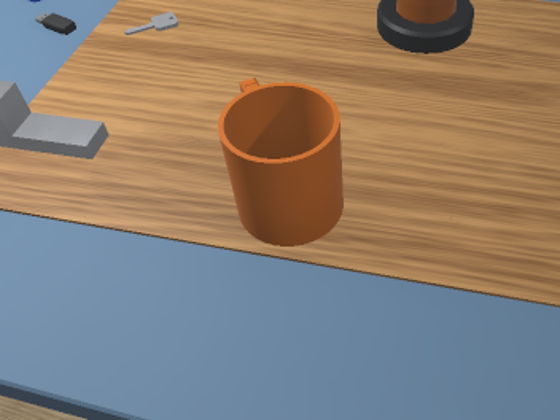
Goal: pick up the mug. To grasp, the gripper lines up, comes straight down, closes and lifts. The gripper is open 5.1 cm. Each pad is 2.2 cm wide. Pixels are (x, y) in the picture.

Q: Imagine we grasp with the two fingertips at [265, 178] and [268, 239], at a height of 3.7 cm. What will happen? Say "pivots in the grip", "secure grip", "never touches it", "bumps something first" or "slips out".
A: secure grip
